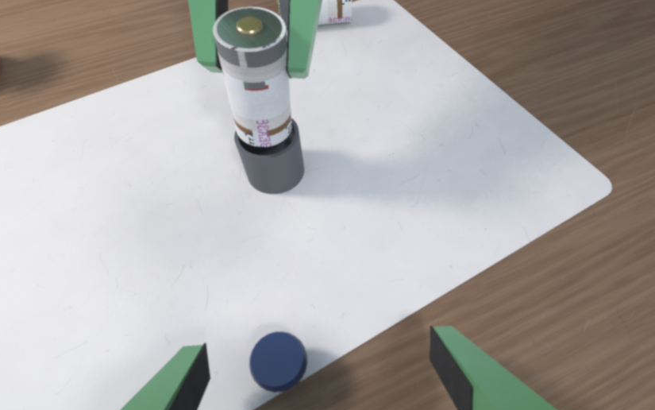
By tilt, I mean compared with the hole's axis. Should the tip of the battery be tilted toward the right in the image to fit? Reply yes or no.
yes

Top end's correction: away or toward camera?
away

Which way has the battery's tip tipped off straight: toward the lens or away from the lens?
Away from the lens, by 2.6°.

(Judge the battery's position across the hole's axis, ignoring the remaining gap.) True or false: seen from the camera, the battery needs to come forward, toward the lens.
False

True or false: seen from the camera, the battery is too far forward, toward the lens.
True
